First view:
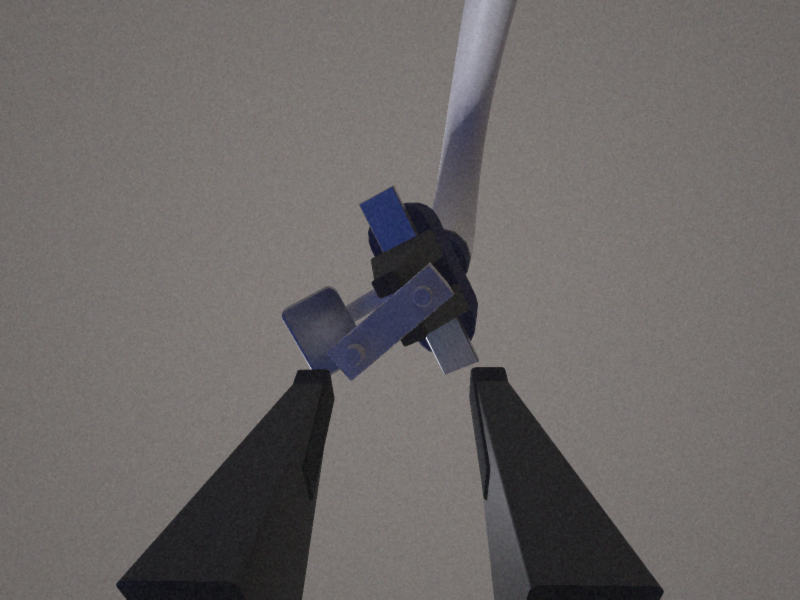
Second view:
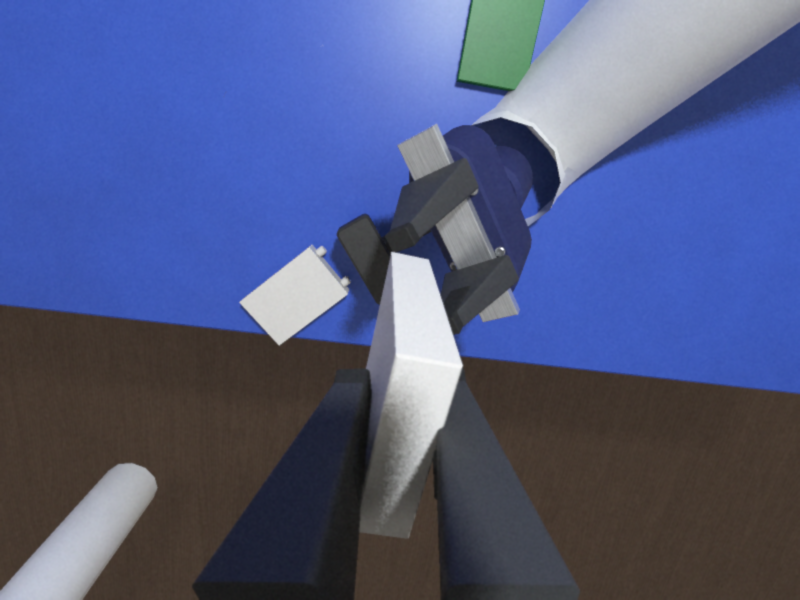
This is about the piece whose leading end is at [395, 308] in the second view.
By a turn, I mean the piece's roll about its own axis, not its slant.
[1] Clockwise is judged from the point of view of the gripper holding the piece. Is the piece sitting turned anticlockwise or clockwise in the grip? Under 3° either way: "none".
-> Clockwise
